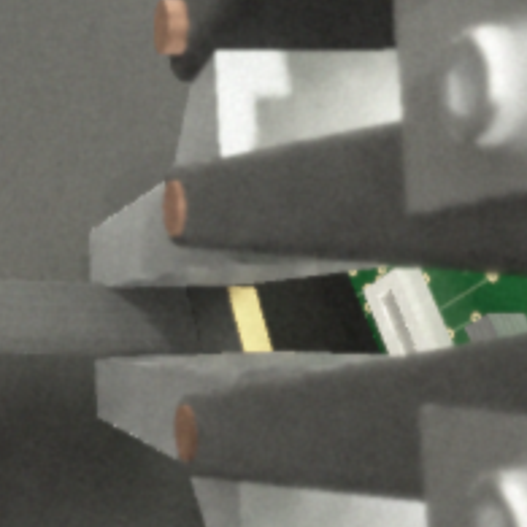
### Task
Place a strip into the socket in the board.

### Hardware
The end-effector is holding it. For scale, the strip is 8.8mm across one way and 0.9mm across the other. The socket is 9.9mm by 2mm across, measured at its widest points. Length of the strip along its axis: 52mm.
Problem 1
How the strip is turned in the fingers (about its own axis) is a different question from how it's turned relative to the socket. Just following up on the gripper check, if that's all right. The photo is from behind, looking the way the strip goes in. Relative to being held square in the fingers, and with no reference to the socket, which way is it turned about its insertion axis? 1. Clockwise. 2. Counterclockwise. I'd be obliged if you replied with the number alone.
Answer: 2
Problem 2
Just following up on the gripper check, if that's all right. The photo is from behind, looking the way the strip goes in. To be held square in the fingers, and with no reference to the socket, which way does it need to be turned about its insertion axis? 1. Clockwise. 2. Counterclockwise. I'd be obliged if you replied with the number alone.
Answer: 1
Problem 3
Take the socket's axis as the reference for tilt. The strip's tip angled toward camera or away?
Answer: toward
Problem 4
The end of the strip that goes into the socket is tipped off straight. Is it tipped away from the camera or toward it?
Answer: toward
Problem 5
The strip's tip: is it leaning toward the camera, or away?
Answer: toward
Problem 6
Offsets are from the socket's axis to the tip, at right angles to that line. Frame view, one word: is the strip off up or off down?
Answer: up
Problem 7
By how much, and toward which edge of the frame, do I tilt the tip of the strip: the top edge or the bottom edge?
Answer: 2° toward the top edge
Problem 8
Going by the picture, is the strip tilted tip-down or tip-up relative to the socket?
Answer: tip-down
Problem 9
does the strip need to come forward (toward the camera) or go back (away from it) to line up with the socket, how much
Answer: back, 2.3 mm
